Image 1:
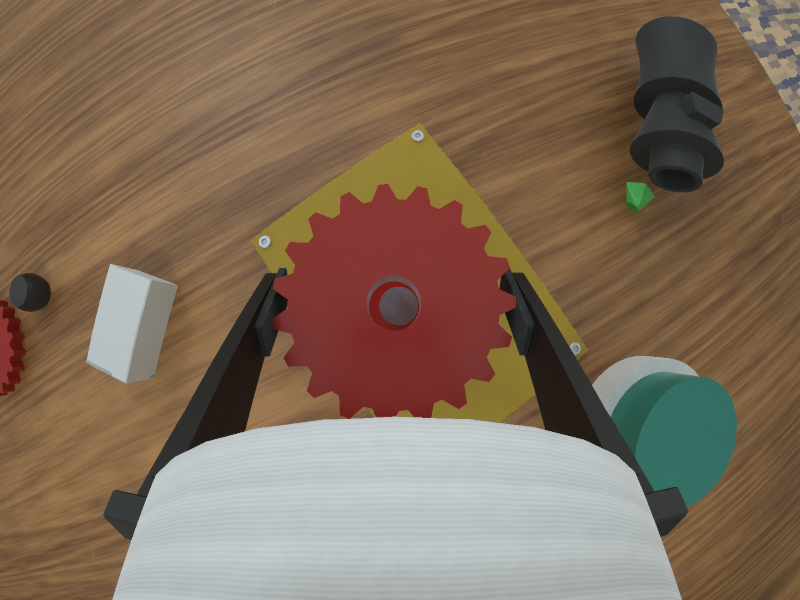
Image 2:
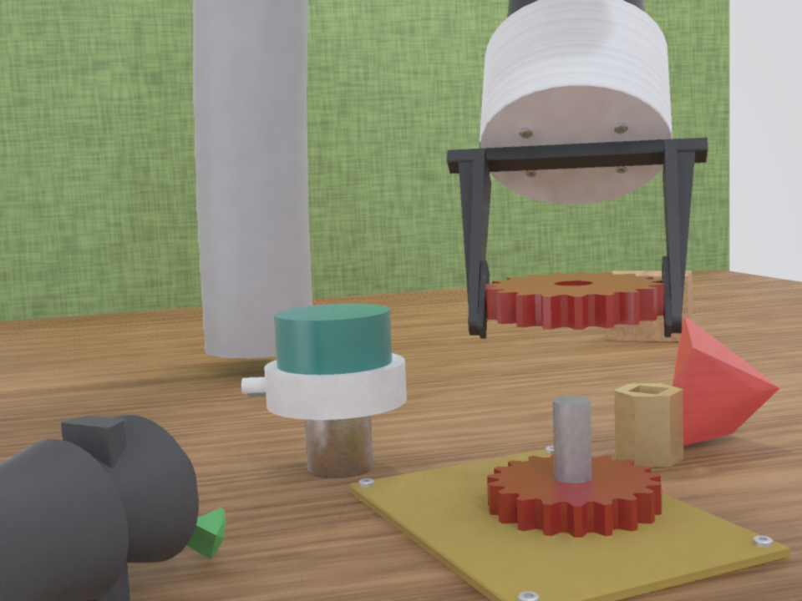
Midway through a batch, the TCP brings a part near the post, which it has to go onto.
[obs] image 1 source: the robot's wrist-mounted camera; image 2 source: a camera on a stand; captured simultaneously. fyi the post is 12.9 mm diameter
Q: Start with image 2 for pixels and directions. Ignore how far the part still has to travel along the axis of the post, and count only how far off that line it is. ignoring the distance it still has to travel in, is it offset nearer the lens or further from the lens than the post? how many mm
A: further from the lens, 1.3 mm
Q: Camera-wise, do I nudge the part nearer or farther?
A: nearer
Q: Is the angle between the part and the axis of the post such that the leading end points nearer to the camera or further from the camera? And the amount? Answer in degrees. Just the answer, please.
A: 1 degree further
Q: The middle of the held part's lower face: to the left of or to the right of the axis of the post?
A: right
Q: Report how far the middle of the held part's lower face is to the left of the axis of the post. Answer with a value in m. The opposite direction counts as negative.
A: -0.0015
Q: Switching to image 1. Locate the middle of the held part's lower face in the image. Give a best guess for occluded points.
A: (394, 306)
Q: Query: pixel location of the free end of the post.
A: (398, 305)
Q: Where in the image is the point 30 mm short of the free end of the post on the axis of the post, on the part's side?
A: (399, 300)
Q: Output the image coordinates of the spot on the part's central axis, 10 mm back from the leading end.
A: (393, 303)
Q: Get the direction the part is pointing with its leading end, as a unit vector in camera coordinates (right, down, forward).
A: [-0.01, 0.10, 0.99]
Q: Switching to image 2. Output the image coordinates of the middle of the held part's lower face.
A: (574, 313)
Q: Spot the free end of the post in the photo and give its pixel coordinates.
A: (571, 400)
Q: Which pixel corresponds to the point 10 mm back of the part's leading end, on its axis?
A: (573, 284)
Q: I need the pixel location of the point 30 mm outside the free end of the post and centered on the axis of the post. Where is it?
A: (569, 314)
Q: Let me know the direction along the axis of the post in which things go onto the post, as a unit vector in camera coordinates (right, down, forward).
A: [0.04, 0.99, 0.13]
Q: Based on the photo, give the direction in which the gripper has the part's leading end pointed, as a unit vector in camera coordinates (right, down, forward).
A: [0.04, 0.99, 0.15]
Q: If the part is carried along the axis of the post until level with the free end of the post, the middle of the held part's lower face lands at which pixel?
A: (575, 399)
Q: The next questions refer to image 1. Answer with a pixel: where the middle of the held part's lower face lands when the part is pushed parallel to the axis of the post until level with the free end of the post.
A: (394, 310)
